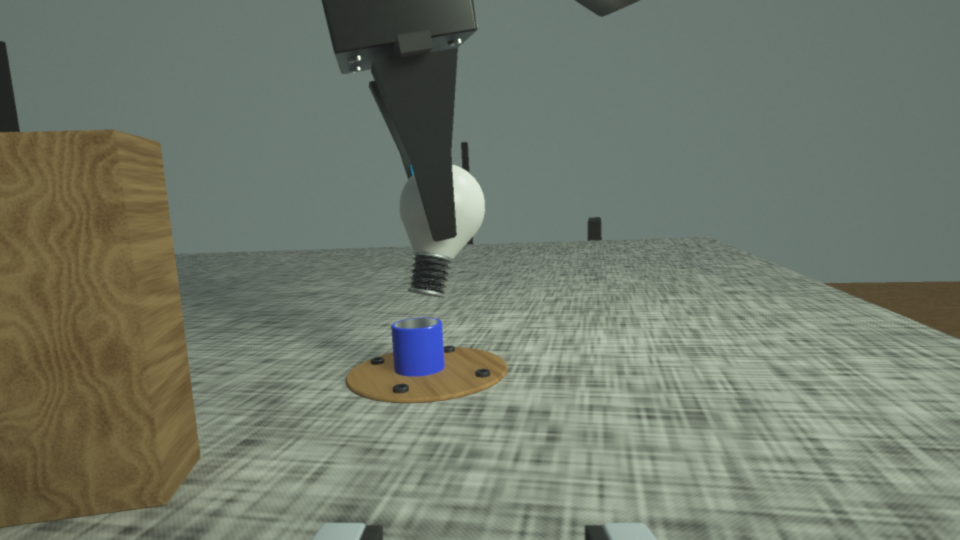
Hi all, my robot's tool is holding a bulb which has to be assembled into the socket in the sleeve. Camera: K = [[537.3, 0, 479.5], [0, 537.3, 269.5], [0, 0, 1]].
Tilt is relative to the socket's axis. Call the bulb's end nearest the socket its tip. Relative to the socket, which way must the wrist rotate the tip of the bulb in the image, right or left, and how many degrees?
Right, 14 degrees
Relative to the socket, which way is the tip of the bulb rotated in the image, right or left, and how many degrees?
Left, 14 degrees
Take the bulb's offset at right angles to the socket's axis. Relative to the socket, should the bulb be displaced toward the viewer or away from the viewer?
Toward the viewer
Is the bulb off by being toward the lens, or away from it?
Away from the lens, 2.8 mm.
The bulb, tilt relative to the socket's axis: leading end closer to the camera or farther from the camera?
closer
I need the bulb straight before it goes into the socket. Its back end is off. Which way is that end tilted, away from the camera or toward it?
Away from the camera.
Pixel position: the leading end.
[426, 294]
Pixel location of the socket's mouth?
[416, 323]
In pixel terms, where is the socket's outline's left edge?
[394, 324]
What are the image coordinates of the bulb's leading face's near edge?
[427, 293]
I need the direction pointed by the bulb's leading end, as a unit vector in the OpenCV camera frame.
[-0.17, 0.98, -0.12]
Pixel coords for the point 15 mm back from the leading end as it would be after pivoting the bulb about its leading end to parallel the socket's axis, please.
[423, 259]
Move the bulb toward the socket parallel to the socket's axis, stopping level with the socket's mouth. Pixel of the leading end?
[427, 320]
